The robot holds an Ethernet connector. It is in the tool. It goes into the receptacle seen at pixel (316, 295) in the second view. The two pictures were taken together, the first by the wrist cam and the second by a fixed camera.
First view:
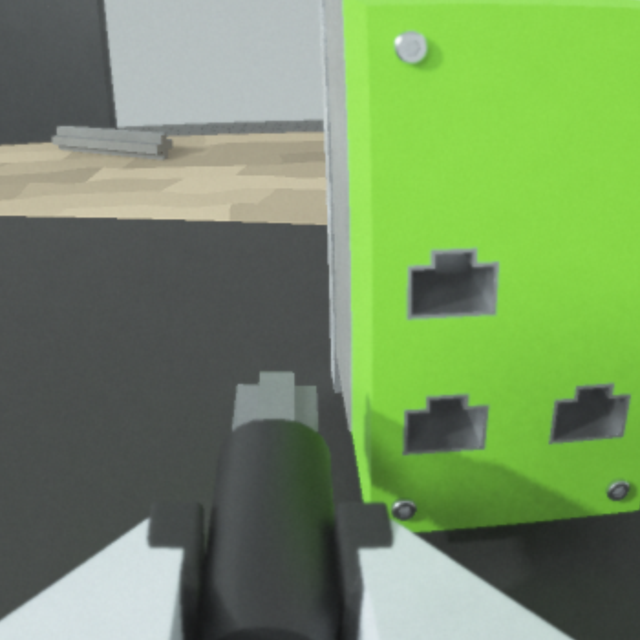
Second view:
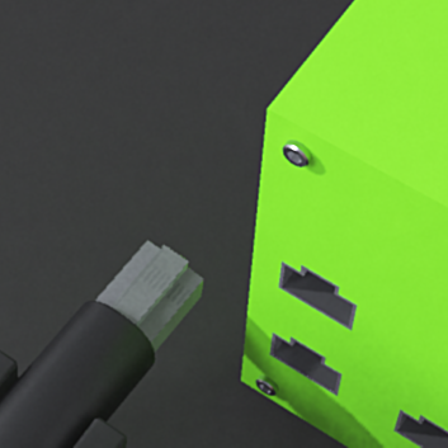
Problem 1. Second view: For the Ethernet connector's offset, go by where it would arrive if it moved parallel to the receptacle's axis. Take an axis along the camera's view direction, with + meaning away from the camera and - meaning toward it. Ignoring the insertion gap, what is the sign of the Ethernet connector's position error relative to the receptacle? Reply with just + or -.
+

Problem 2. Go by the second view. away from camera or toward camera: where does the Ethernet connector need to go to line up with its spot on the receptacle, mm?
toward camera, 22.9 mm

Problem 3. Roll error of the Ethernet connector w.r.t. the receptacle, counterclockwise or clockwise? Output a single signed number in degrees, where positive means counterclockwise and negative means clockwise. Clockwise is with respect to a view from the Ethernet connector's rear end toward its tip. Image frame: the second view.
-3.7

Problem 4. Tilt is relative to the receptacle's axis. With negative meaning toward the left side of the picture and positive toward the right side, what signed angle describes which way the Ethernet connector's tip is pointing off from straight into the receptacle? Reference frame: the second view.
+1.8°

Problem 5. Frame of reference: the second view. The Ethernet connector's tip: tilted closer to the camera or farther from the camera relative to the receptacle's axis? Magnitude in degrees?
Closer, 0.7 deg

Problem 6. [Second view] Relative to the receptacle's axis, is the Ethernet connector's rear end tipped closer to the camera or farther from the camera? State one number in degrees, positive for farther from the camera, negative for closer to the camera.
0.7

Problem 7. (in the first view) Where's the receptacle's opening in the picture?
(452, 290)

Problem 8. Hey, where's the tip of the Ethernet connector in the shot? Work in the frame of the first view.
(276, 403)

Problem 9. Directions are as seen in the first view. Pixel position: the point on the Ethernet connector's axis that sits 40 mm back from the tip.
(269, 592)

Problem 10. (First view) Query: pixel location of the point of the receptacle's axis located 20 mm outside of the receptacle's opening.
(486, 356)

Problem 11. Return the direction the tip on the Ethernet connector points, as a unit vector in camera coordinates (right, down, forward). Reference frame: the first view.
[0.06, -0.42, 0.90]

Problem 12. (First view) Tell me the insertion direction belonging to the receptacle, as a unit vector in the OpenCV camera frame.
[0.03, -0.42, 0.91]

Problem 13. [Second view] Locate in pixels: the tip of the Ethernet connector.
(175, 267)

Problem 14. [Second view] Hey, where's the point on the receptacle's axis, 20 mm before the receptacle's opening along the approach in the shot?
(245, 394)

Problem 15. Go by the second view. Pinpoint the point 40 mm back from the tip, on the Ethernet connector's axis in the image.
(23, 446)

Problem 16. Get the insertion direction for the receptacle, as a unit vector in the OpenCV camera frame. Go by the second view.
[0.58, -0.68, 0.45]

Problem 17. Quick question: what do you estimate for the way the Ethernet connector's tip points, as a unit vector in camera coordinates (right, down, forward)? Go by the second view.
[0.61, -0.66, 0.43]

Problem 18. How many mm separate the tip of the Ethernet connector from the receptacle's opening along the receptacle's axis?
0.4 mm

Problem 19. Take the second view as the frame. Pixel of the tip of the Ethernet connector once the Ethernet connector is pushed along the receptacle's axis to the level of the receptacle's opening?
(176, 266)

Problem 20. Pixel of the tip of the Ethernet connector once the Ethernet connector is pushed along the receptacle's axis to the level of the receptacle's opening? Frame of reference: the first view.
(276, 402)

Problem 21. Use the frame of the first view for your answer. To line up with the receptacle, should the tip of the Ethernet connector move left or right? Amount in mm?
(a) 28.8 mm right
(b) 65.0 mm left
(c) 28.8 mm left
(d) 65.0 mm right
a

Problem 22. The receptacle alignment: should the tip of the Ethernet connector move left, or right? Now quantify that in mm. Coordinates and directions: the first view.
Right, 28.8 mm
